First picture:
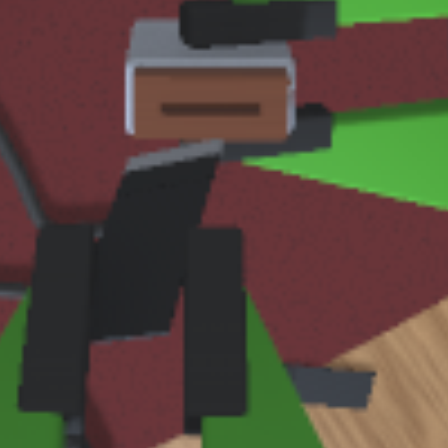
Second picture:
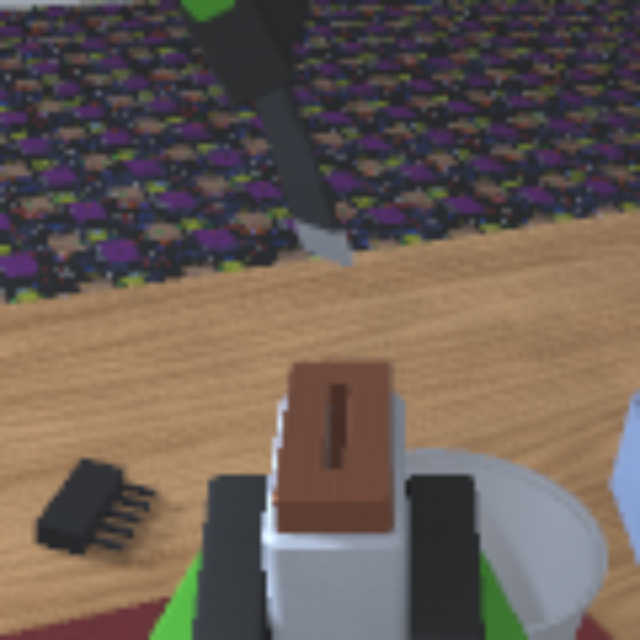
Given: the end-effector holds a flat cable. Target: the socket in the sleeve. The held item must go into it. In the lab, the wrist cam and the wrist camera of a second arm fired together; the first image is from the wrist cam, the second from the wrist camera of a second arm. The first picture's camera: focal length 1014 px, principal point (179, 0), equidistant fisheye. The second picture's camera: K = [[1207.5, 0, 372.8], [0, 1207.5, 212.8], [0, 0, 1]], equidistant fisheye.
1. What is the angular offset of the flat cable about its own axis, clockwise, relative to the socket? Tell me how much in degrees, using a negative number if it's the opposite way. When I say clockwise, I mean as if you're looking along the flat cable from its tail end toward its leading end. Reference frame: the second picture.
-22
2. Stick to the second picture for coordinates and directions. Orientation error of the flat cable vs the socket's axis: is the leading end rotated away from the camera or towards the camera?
towards
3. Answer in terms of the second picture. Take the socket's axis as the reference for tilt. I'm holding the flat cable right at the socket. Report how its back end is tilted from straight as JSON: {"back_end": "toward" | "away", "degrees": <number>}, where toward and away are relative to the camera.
{"back_end": "away", "degrees": 13}
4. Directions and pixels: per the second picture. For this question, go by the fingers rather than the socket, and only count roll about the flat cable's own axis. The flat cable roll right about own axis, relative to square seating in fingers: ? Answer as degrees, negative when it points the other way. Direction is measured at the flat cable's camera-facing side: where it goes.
24
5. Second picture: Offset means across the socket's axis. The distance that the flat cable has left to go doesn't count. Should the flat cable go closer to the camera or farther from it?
Closer
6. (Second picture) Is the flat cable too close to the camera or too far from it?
Too far
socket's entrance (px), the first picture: (210, 108)
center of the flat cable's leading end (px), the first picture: (175, 150)
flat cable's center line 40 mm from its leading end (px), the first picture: (116, 327)
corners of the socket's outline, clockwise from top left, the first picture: (160, 102), (260, 103), (260, 114), (160, 113)
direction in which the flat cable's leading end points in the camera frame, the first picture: [0.21, -0.51, 0.83]
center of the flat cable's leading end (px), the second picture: (327, 256)
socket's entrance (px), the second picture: (337, 422)
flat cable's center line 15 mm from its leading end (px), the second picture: (286, 133)
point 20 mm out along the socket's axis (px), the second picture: (330, 269)
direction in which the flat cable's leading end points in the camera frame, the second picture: [0.31, 0.93, 0.18]
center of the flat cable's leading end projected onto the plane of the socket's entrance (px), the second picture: (333, 394)
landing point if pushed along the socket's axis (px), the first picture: (177, 111)
